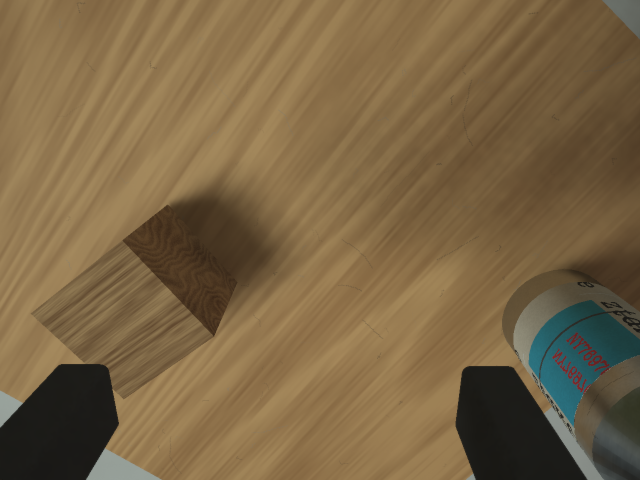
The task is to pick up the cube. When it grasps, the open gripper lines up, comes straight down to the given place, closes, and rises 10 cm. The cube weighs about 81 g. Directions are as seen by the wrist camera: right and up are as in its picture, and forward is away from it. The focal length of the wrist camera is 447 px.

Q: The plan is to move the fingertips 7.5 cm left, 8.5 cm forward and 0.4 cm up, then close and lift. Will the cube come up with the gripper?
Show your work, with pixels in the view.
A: Open fingertips: (35, 323) and (235, 323)
Their height above the table: 2.9 cm
Way in: clear.
The fingers overlap it by 2.2 cm from their tips.
Width at the pads: 6.4 cm
Once gripped, the pads press on it about 15° from head-on.
Weight: about 81 g
Center of mass: (147, 296), 1.2 cm horizontally from the middle of where it's gripped
The pads can hold that.
Answer: Yes.
